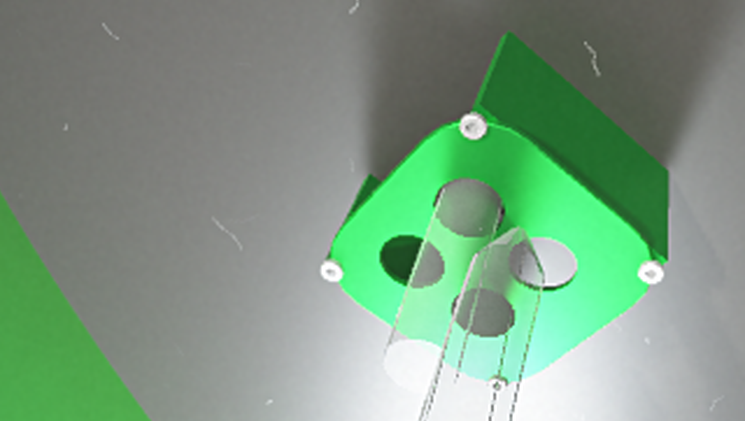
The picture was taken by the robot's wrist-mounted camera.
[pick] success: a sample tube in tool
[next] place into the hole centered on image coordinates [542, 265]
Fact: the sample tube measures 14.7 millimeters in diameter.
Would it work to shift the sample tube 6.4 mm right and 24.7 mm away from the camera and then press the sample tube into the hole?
Not yet. Swing the sample tube's back end 2° right, pivoting on its tip. Then make that move, and slide it straight in.
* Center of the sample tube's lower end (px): [519, 234]
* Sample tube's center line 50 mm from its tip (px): [466, 417]
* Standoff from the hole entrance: 21.6 mm
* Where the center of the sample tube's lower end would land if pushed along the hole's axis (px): [533, 176]
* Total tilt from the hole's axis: 2°
